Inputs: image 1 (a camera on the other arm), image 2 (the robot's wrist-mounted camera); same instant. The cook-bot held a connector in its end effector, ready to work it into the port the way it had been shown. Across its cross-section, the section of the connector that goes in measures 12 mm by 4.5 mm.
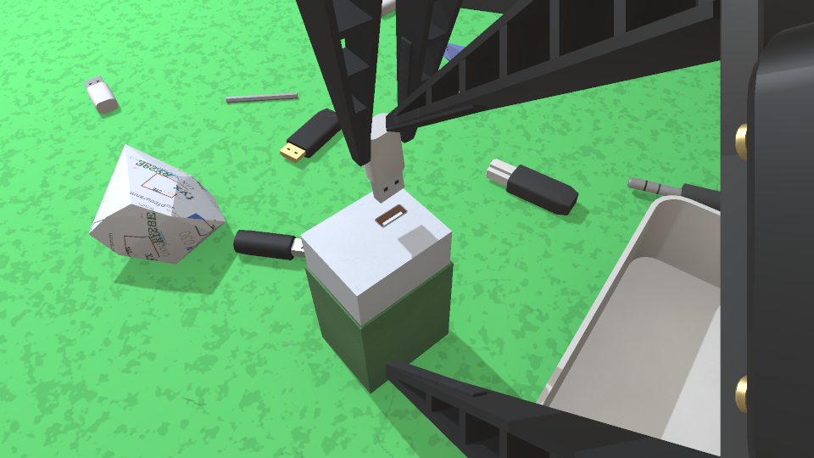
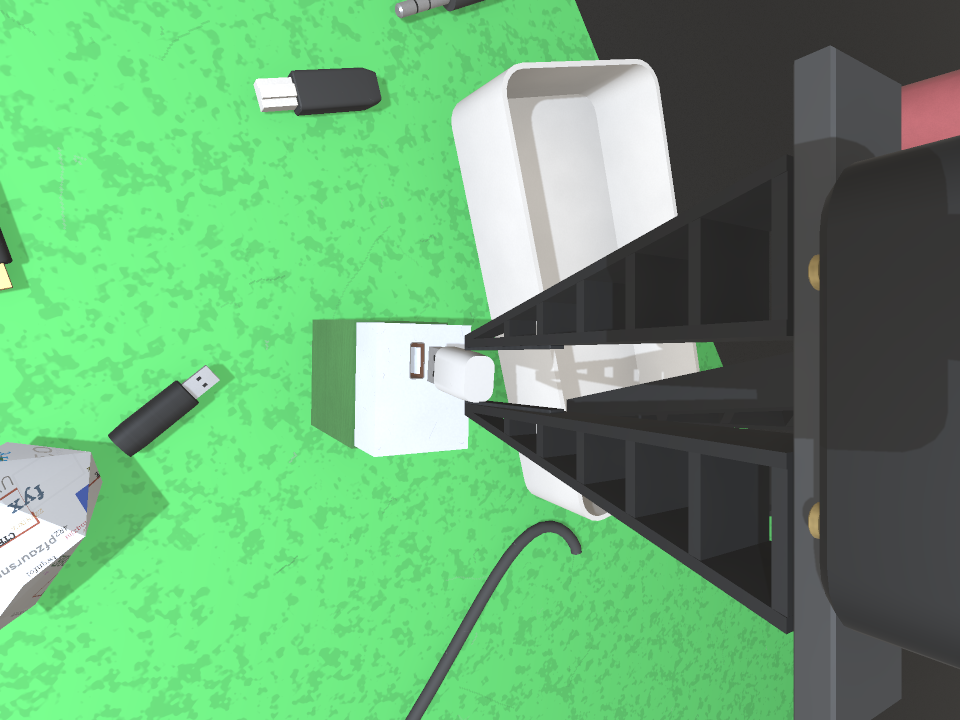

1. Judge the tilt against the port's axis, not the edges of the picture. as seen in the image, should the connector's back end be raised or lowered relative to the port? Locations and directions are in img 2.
it should be raised.
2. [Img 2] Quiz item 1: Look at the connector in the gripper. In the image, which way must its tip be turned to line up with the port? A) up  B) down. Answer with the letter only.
B
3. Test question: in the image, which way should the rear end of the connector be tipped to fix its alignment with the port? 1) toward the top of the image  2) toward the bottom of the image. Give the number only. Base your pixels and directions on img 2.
1
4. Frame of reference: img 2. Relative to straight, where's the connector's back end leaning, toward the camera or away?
It's leaning toward the camera.
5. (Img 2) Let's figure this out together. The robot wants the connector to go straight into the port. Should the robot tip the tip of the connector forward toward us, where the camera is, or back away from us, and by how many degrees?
Forward toward us, 2 degrees.
